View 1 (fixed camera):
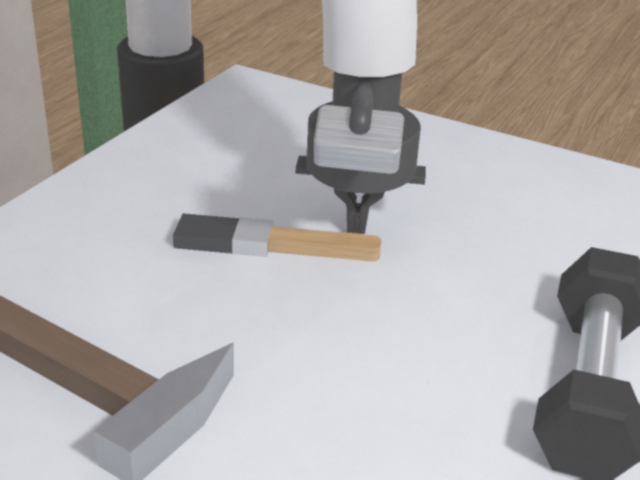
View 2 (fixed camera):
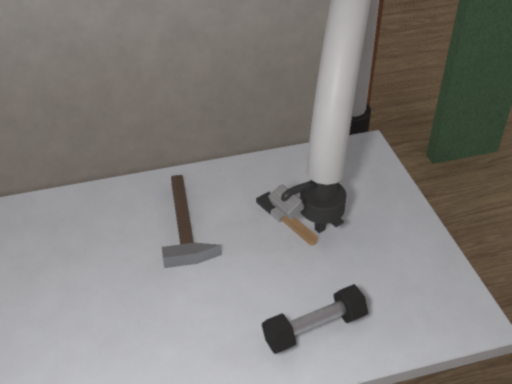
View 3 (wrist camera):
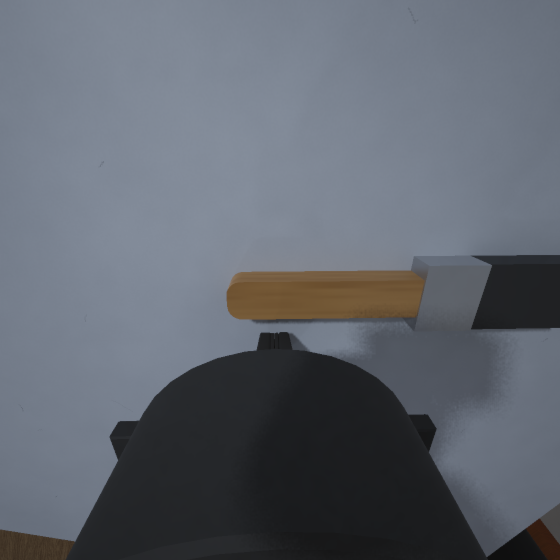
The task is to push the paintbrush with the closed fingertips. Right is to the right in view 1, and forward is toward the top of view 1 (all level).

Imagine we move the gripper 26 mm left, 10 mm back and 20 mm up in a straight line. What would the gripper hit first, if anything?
Nothing
